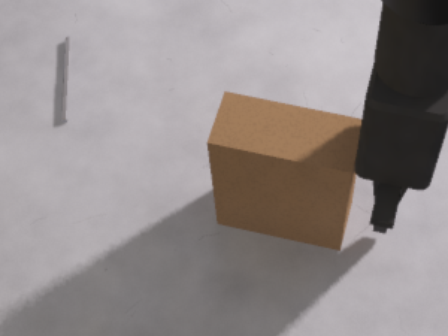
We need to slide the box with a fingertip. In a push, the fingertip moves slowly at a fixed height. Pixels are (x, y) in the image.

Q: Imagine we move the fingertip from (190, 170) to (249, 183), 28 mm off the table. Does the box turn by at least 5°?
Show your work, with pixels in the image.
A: In the image, it goes mostly right.
The center of mass is at (285, 175). Projected to the push's height, it's at (285, 190).
The push's line passes through the center of mass.
Pushing right, through the center of mass, slides it with almost no turn.
Answer: No
